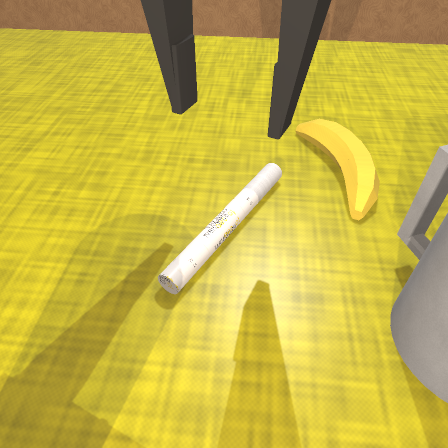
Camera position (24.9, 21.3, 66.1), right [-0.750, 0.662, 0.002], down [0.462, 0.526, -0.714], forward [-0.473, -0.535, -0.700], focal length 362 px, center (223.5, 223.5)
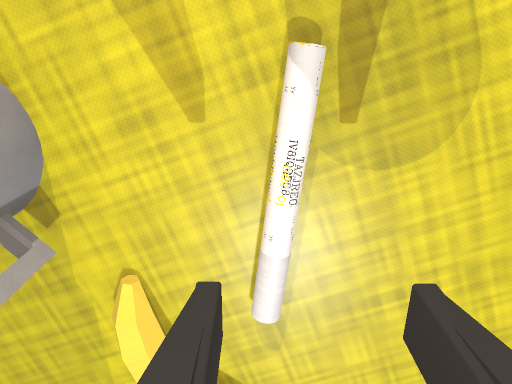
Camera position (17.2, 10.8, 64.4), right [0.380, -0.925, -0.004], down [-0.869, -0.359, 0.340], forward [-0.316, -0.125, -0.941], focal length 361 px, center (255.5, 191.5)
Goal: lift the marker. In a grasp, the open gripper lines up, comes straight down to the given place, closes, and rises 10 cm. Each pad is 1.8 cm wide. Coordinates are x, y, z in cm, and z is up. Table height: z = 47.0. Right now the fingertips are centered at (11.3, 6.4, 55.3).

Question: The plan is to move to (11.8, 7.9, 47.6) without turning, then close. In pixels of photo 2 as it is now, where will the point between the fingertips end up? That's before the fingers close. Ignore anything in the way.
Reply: (269, 192)

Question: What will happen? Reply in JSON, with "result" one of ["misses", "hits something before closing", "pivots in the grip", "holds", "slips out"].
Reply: {"result": "holds"}
